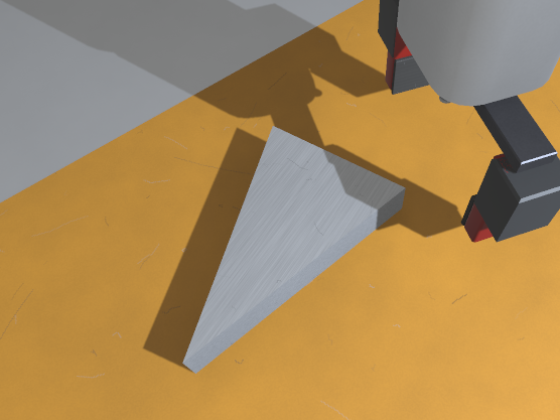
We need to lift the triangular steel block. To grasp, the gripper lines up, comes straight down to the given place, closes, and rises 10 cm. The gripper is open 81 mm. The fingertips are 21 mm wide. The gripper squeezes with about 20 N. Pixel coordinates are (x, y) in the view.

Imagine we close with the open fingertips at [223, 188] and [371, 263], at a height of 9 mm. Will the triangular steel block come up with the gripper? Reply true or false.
true
